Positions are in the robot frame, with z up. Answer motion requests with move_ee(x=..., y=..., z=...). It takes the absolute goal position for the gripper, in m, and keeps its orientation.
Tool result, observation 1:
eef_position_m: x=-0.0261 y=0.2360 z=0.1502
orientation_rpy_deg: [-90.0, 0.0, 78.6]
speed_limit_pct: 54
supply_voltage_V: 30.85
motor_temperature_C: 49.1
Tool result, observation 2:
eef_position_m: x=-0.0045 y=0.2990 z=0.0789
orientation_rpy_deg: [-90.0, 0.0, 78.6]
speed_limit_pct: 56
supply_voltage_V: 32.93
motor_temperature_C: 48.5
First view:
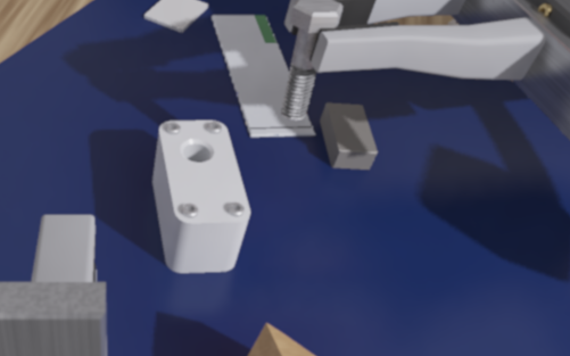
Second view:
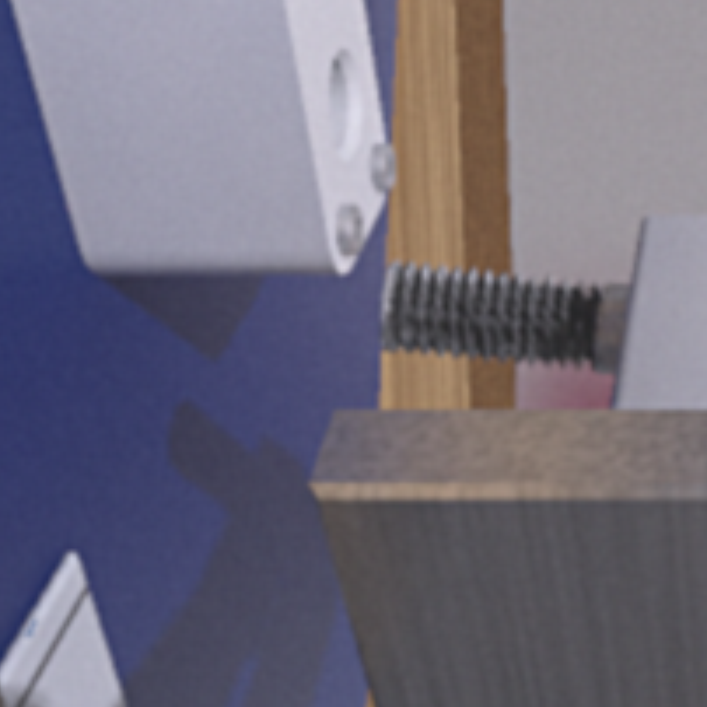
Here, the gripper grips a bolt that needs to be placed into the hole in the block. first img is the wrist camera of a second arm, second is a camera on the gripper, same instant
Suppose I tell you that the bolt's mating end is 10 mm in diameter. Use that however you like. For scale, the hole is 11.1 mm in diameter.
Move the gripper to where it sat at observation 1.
move_ee(x=-0.0261, y=0.2360, z=0.1502)

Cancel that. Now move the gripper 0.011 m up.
move_ee(x=-0.0045, y=0.2990, z=0.0899)

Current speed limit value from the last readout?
56%
